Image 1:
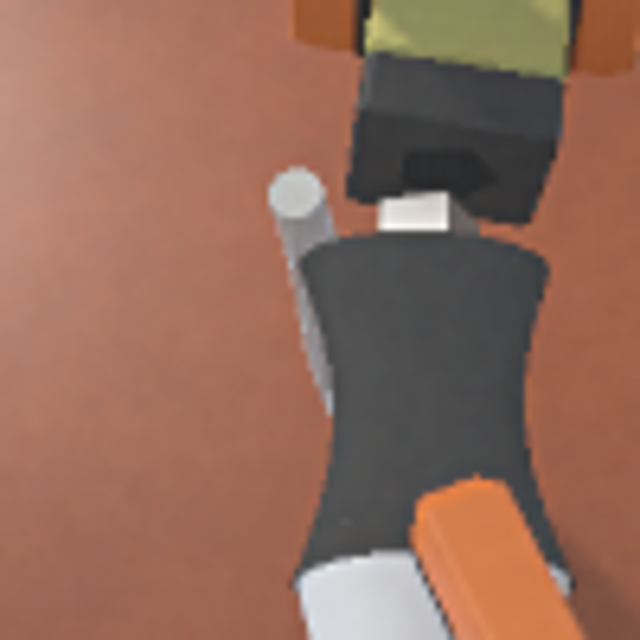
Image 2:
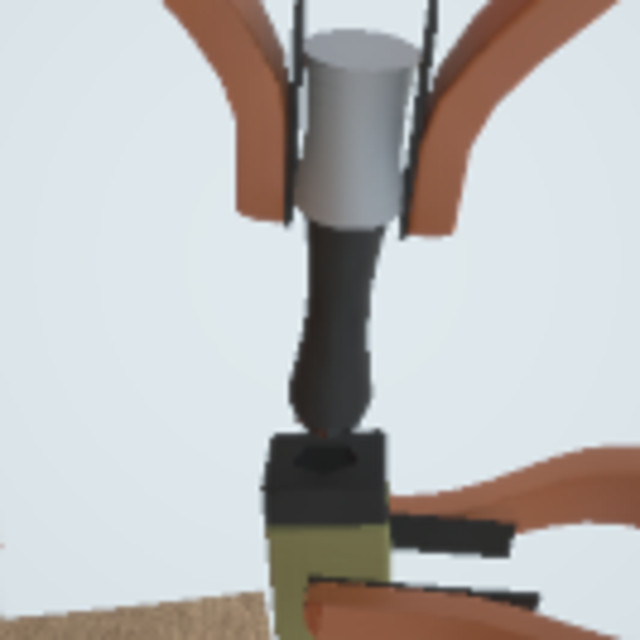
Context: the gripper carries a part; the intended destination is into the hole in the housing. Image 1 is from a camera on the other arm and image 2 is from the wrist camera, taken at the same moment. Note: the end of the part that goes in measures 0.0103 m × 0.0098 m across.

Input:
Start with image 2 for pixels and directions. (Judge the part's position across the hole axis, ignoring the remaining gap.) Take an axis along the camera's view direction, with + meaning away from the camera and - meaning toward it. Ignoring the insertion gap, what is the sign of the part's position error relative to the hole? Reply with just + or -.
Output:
+
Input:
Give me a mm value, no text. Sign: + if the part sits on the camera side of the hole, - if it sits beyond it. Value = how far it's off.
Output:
-1.8
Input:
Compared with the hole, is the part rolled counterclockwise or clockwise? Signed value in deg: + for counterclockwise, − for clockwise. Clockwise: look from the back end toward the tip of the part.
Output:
0
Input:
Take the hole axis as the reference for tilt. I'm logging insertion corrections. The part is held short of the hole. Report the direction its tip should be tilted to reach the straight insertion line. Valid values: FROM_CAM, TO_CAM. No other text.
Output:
TO_CAM
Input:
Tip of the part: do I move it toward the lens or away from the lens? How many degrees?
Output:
Toward the lens, 7°
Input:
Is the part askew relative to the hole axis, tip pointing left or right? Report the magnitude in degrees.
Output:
Left, 8°
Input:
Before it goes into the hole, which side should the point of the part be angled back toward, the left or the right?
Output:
It should be angled back toward the right.
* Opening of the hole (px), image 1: [447, 173]
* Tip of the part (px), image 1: [423, 219]
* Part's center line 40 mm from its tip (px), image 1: [435, 610]
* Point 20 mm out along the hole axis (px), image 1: [426, 358]
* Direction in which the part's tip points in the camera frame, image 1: [-0.03, -0.78, 0.62]
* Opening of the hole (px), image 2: [326, 457]
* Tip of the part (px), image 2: [327, 420]
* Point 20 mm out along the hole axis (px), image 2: [318, 341]
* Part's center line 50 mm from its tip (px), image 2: [355, 116]
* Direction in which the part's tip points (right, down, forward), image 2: [-0.08, 0.90, 0.42]
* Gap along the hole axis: 5.8 mm
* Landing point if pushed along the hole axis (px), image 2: [329, 452]
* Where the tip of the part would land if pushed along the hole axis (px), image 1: [429, 168]
